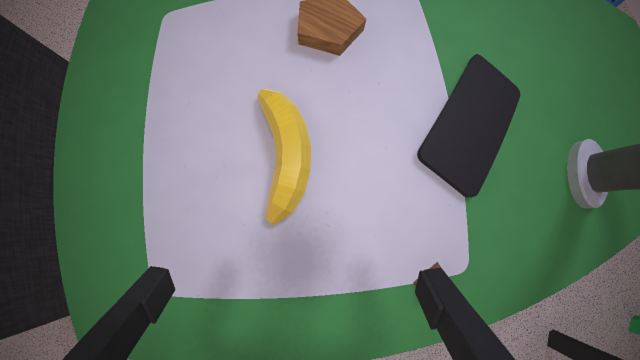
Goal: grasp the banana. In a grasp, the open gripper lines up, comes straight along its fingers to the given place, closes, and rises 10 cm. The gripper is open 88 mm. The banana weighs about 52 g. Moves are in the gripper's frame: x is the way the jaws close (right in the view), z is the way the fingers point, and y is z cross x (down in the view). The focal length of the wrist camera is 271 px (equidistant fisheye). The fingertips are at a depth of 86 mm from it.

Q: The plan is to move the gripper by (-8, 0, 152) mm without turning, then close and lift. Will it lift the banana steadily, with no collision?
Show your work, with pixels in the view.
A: Open fingertips: (246, 166) and (347, 165)
Their height above the table: 6 mm
Way in: clear.
The fingers overlap it by 23 mm from their tips.
Width at the pads: 30 mm
Once gripped, the pads press on it about 5° from head-on.
Weight: about 52 g
Center of mass: (286, 149)
The pads can hold that.
Answer: Yes.
